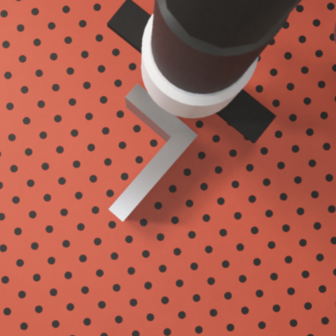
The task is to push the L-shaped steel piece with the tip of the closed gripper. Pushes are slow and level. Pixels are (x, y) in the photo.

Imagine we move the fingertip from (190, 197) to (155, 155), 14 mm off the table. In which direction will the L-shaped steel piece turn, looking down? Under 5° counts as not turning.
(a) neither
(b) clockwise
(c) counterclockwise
a
